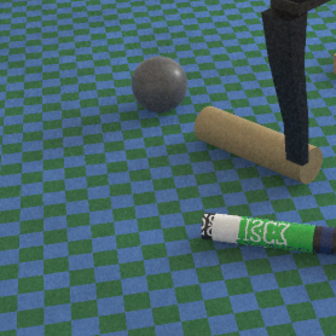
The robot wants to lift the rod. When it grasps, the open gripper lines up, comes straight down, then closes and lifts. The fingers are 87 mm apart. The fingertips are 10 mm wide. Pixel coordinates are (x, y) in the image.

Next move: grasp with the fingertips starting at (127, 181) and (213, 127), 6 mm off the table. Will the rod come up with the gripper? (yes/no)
no
